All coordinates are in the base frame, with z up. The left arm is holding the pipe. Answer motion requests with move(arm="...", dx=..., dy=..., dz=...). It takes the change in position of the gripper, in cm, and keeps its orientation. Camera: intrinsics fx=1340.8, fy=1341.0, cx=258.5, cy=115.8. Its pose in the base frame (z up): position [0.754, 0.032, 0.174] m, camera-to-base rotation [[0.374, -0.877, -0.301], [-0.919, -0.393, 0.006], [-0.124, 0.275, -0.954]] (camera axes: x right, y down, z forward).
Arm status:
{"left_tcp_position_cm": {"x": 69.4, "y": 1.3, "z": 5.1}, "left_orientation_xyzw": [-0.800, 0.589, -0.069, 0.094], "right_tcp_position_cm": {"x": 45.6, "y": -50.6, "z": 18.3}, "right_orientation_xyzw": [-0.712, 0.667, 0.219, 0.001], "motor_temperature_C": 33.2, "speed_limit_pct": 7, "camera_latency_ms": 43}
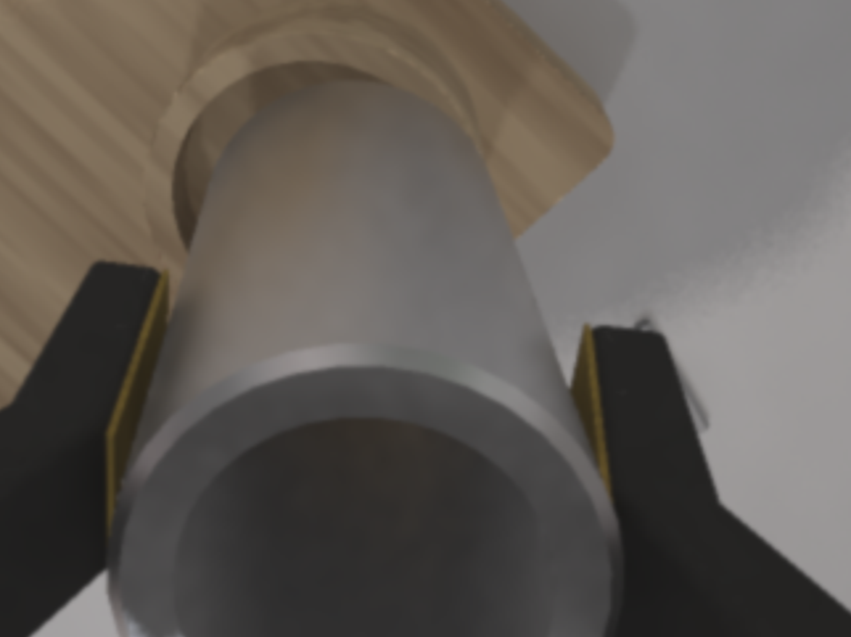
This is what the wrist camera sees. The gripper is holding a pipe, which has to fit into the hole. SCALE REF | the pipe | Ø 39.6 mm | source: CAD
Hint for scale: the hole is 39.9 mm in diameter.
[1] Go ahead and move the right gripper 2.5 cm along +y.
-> move(arm="right", dx=0.0, dy=2.5, dz=0.0)
